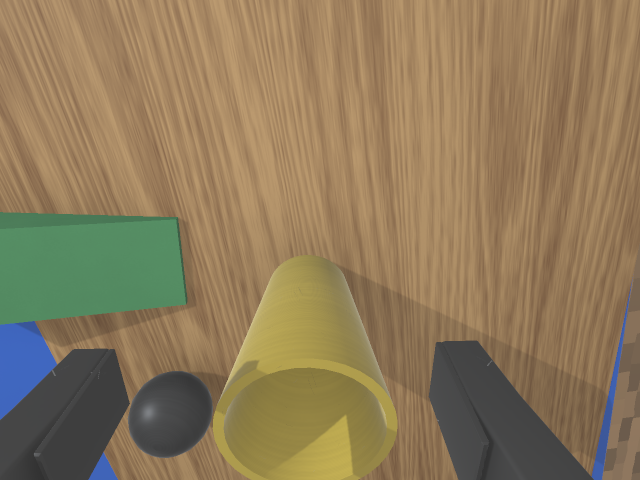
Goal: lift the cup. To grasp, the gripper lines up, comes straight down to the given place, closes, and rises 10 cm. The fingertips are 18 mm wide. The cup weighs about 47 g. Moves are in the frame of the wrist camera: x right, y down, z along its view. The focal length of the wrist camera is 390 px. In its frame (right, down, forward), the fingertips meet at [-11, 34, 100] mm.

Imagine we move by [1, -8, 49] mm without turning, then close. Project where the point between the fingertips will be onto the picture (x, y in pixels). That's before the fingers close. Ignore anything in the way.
[295, 309]

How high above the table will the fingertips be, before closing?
55 mm

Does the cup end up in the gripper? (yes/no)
no
